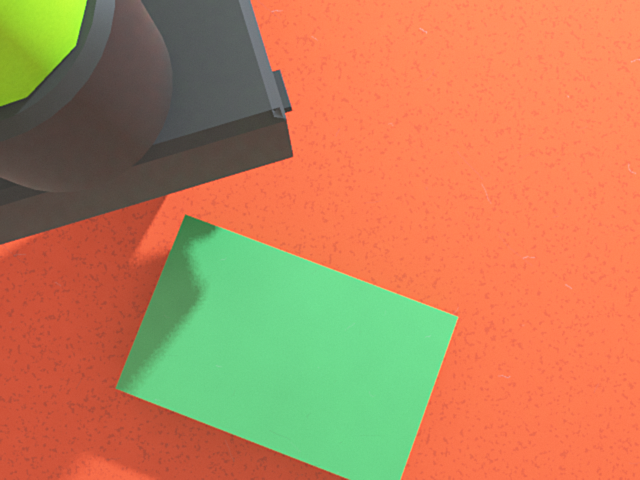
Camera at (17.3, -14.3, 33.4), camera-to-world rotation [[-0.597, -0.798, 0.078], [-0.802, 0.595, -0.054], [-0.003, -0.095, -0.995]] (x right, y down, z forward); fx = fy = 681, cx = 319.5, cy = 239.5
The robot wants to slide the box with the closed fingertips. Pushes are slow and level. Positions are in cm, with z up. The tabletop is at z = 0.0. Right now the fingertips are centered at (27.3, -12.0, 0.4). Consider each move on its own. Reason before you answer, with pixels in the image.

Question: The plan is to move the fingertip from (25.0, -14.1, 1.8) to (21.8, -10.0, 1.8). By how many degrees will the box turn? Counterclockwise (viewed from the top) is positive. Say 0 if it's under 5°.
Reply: Center of mass: (289, 350)
Path: (221, 175) to (189, 282)
Looking along the push, its line passes 5.3 cm right of the center of mass.
Pushing on the right turns it counterclockwise.
Answer: 21

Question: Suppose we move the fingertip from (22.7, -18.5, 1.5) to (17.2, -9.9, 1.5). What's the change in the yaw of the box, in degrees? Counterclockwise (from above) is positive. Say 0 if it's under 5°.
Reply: Center of mass: (289, 350)
Path: (325, 160) to (247, 364)
Looking along the push, its line passes 1.6 cm right of the center of mass.
Pushing on the right turns it counterclockwise.
Answer: 31
